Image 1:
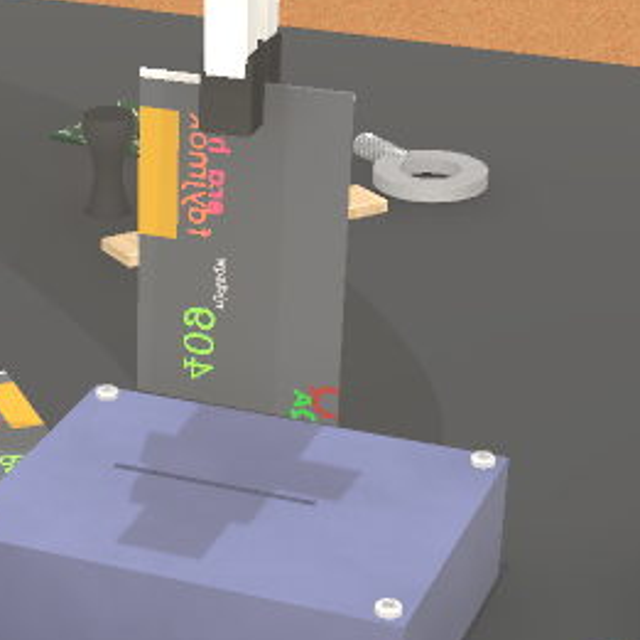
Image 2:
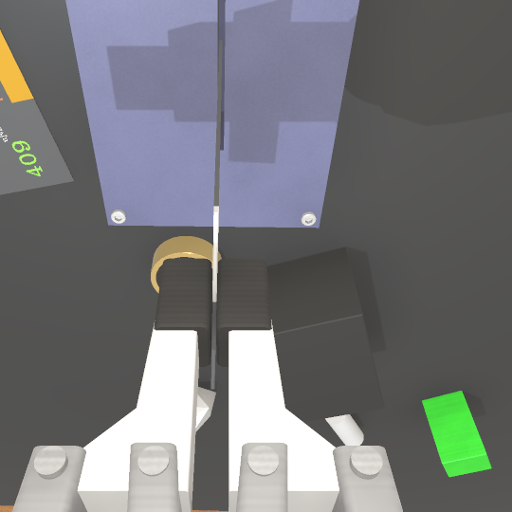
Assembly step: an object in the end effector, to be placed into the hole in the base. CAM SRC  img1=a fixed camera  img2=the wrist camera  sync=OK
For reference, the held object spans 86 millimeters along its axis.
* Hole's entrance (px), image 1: (213, 484)
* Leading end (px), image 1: (235, 407)
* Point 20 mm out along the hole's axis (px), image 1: (215, 414)
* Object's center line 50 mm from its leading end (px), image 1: (240, 222)
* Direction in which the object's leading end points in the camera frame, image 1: [0.04, 0.89, 0.46]
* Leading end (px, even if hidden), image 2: (219, 125)
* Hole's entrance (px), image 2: (221, 80)
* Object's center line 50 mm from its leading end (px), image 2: (216, 215)
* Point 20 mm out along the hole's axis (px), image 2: (220, 105)
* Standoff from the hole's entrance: 23 mm
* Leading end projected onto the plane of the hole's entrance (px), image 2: (219, 95)
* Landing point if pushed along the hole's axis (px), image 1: (232, 488)

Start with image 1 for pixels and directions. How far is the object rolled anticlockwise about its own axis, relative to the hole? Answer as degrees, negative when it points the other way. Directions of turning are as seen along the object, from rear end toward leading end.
-1

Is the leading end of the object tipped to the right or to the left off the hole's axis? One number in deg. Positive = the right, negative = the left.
0

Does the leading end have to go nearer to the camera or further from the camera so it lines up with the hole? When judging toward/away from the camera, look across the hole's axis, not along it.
Further

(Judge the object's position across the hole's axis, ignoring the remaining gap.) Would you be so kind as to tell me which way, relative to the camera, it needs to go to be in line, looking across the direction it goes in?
Away from the camera

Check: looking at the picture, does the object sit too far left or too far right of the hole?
Too far right

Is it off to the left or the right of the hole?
right

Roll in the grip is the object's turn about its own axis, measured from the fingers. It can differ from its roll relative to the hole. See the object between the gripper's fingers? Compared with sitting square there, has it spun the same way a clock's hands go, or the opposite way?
It has spun the same way as a clock's hands, by 2°.

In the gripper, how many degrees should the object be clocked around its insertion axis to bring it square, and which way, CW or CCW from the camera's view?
2° CCW

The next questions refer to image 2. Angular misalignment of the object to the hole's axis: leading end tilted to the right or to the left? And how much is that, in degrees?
0°

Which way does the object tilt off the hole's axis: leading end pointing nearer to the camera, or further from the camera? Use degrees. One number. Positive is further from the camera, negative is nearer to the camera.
0
